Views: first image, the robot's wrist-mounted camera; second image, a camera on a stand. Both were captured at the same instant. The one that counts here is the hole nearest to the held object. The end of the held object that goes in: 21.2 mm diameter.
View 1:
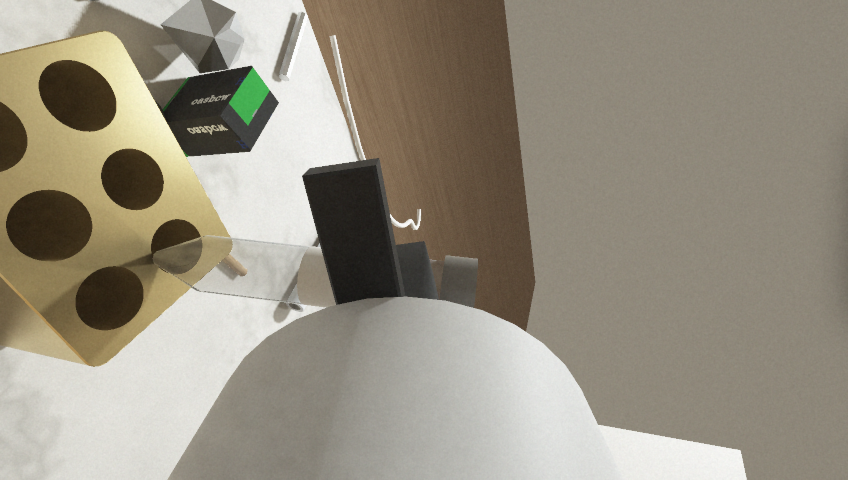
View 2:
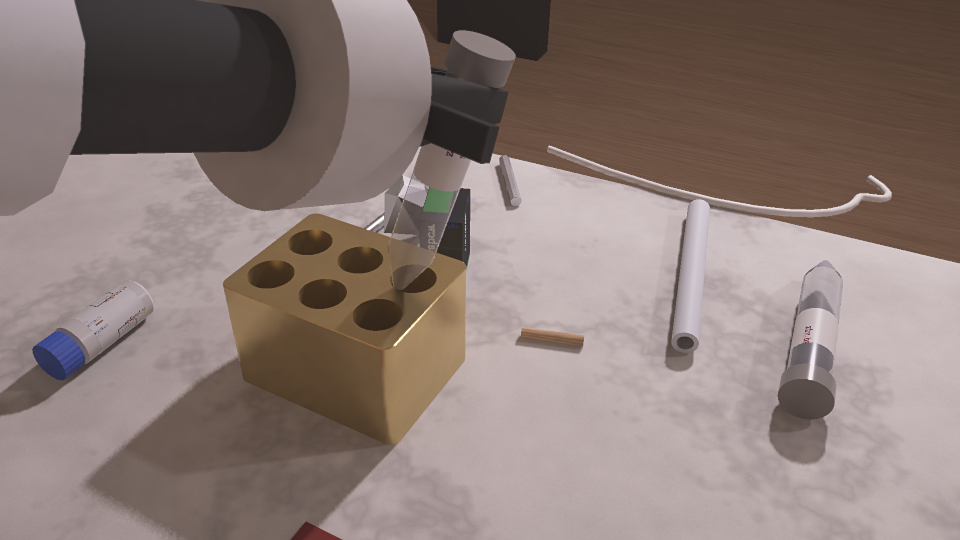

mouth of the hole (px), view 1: (178, 246)
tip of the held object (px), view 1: (157, 257)
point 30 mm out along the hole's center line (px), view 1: (234, 249)
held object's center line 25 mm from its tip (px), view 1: (220, 265)
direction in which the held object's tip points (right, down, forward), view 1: [-0.99, -0.11, 0.09]
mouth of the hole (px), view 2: (413, 278)
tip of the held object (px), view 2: (398, 286)
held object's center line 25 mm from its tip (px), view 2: (414, 242)
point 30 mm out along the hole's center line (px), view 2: (411, 225)
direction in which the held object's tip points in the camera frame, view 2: [-0.33, 0.79, 0.52]
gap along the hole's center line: 1.0 mm
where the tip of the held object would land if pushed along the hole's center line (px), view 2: (398, 288)
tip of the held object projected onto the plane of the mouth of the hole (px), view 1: (156, 257)
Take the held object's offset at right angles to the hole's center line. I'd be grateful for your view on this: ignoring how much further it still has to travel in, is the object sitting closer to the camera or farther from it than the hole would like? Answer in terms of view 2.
closer
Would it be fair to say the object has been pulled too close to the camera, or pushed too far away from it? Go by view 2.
pulled
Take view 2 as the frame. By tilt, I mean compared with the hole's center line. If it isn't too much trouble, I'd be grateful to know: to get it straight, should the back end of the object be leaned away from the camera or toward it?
Toward
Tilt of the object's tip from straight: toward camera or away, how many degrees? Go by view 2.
Toward, 1.8°
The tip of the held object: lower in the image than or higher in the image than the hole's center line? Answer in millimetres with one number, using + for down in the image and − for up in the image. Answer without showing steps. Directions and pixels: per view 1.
+4.6
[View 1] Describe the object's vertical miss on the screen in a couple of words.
Too far down
